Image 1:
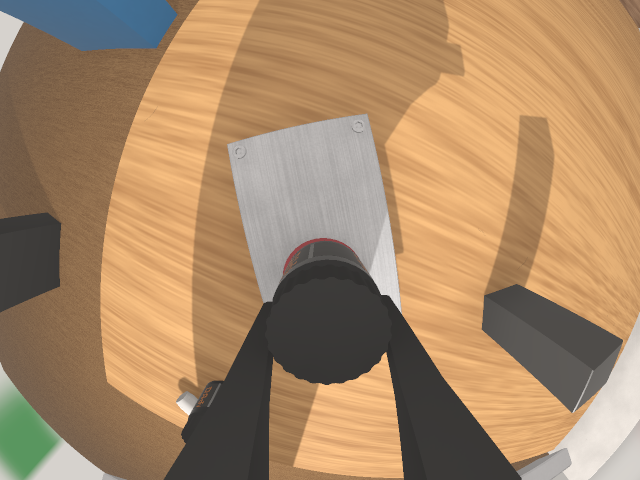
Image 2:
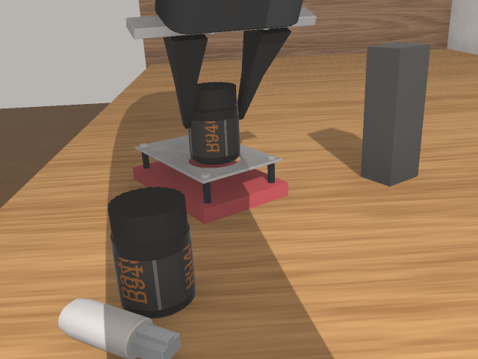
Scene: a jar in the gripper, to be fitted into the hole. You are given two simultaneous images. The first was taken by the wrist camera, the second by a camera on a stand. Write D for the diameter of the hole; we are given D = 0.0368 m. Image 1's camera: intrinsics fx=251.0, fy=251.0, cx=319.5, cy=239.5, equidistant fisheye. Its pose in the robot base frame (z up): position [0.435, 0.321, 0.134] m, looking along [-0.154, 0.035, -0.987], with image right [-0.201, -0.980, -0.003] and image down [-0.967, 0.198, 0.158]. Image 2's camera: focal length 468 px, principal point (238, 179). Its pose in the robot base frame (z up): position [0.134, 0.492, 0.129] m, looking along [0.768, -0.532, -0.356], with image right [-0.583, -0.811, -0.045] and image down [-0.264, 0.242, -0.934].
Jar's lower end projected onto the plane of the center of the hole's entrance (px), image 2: (215, 158)
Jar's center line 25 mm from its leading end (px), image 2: (213, 122)
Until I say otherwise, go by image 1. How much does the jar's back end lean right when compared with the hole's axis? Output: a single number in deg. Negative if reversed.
0
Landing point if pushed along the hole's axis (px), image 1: (325, 278)
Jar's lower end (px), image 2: (215, 157)
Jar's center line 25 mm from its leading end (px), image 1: (326, 300)
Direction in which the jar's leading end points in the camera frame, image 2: [0.04, 0.93, 0.35]
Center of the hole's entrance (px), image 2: (214, 158)
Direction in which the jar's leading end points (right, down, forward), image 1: [0.00, -0.16, 0.99]
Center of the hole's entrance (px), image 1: (323, 279)
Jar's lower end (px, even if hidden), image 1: (325, 278)
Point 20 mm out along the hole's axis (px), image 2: (212, 130)
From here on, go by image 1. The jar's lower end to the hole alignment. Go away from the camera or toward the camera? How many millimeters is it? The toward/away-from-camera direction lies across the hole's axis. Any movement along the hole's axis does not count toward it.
Away, 0.1 mm
